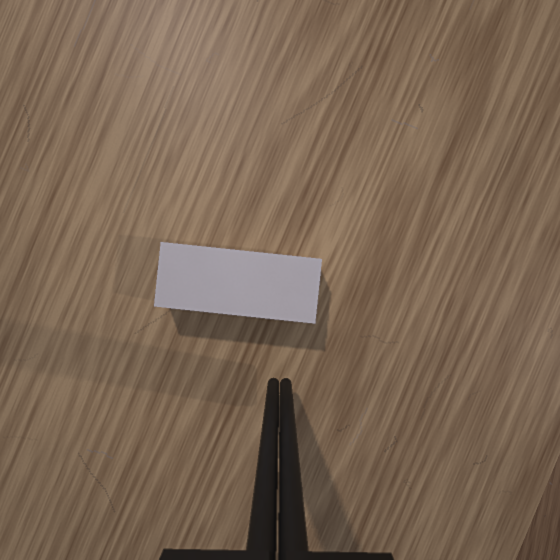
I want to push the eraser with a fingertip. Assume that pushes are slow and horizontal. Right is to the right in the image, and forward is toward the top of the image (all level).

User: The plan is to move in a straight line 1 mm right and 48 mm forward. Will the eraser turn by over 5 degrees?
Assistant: Yes.

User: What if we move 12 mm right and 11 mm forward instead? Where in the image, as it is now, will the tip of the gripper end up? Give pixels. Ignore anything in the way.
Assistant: (311, 370)

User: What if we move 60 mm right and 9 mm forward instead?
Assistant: (433, 377)

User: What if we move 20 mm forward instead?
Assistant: (279, 347)

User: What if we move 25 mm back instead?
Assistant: (279, 463)
